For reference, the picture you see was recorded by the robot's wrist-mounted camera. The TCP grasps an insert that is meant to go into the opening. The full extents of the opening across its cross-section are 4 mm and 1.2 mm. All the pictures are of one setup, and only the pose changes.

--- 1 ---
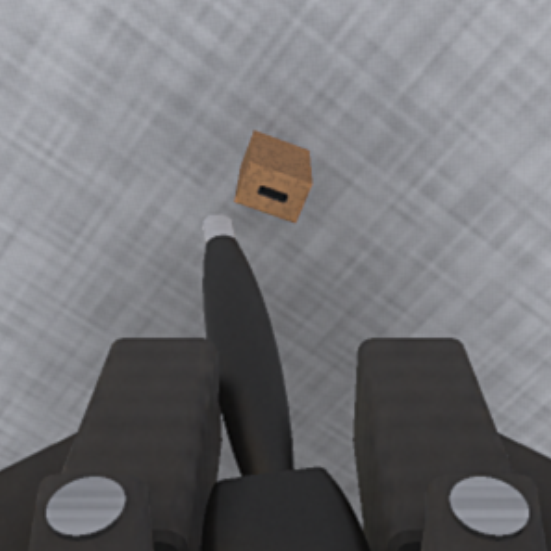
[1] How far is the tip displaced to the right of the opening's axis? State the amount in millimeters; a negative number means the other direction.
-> -7.1
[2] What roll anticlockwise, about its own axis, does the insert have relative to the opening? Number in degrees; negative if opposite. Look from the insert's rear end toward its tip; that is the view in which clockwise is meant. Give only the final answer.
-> +20.9
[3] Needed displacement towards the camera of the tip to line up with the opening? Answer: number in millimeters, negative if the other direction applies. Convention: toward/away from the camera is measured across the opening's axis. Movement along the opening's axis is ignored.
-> +2.0
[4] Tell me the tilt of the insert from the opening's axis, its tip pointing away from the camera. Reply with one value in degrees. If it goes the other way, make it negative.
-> -2.3

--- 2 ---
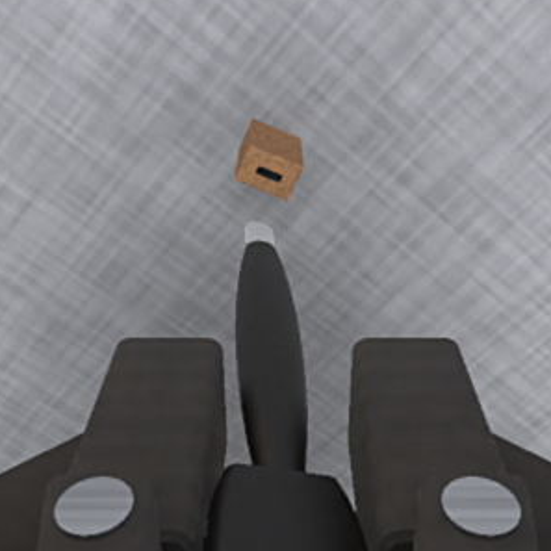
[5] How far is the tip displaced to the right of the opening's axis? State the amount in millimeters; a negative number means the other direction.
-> -1.3
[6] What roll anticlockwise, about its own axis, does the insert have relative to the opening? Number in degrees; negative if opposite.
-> +9.8
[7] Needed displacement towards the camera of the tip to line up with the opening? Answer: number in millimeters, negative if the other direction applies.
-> -0.5
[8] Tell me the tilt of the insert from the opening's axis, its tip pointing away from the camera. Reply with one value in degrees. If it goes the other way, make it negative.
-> -1.2
